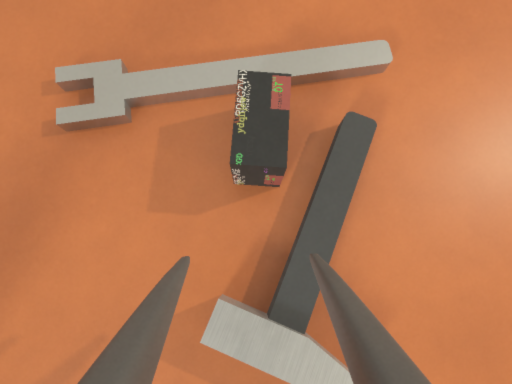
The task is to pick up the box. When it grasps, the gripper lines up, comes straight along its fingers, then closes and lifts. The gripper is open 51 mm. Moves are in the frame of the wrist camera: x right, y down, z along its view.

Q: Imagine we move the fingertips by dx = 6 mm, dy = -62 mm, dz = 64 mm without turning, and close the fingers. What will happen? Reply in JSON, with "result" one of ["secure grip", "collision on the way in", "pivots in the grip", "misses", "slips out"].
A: {"result": "secure grip"}

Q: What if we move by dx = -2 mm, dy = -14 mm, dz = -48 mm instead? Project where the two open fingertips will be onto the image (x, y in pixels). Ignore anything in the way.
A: [144, 247] and [335, 243]

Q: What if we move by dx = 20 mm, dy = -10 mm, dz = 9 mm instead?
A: [239, 232] and [350, 230]
